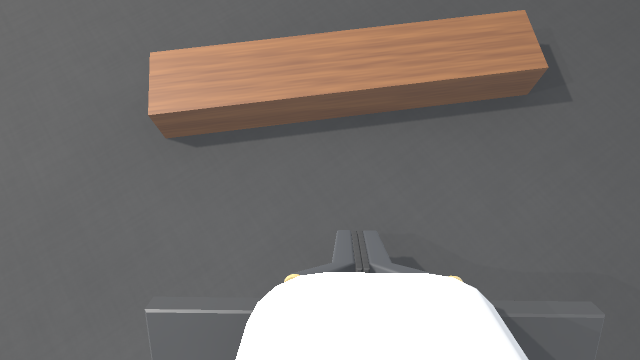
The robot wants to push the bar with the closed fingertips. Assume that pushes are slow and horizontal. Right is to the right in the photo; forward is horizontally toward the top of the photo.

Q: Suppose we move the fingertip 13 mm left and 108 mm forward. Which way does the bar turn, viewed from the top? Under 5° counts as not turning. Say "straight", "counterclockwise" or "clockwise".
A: clockwise

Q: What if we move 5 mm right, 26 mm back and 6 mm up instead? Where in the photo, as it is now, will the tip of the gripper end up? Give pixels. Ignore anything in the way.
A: [376, 324]

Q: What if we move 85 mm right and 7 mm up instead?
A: [619, 241]

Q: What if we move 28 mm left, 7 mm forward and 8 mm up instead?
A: [273, 220]

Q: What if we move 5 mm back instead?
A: [357, 261]

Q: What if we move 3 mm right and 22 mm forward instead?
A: [363, 186]
